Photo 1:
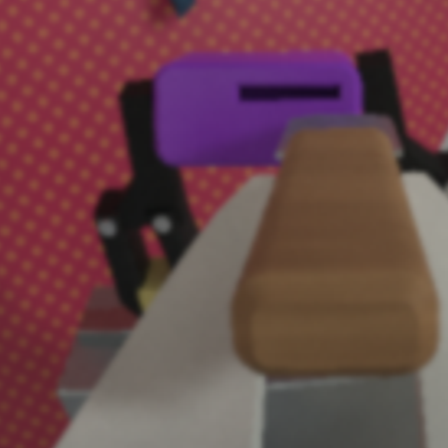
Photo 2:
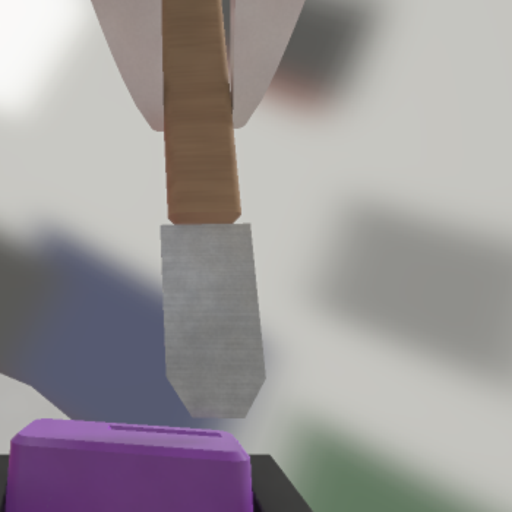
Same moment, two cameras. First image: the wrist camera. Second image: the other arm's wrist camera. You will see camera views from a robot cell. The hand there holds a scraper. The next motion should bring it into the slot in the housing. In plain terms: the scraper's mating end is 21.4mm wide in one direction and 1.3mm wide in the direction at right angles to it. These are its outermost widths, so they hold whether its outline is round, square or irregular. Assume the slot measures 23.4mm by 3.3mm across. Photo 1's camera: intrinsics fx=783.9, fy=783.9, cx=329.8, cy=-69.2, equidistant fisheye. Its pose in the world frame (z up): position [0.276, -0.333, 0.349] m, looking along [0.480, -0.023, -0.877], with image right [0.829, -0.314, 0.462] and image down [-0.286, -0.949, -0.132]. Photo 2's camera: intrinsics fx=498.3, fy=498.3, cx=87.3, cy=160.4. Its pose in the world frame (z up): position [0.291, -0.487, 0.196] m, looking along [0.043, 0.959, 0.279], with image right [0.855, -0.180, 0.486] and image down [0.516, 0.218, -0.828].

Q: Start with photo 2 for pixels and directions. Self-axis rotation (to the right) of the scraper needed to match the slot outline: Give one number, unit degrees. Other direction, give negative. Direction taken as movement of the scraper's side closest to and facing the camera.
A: 0

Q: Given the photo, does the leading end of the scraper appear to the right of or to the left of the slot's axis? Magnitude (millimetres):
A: right, 11.8 mm

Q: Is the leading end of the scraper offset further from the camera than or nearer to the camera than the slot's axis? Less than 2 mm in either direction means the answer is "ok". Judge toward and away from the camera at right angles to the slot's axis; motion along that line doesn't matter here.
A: nearer

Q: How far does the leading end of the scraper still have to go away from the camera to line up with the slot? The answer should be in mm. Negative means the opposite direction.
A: +3.8

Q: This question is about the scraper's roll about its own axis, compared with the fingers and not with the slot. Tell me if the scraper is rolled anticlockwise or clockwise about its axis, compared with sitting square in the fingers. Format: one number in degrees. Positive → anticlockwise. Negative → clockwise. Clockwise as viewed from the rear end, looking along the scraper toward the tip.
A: 0

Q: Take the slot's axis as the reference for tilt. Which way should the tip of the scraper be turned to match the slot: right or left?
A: Left

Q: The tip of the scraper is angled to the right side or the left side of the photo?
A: It is angled to the right side.
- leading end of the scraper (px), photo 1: (340, 115)
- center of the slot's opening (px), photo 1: (288, 93)
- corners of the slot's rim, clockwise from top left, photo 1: (237, 87), (339, 86), (340, 100), (237, 101)
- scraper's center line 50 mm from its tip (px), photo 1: (339, 164)
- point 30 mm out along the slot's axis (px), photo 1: (283, 114)
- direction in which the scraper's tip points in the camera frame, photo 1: [0.02, 0.07, 1.00]
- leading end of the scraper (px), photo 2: (218, 417)
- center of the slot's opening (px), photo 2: (163, 430)
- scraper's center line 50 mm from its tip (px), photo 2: (202, 193)
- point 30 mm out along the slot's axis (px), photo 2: (162, 293)
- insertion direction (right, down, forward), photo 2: [-0.04, 0.95, -0.32]
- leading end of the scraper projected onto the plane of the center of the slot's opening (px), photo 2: (218, 438)
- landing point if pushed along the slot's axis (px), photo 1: (339, 112)

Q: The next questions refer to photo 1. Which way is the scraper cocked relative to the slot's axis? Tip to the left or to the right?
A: right

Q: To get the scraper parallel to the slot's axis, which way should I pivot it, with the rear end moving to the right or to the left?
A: right
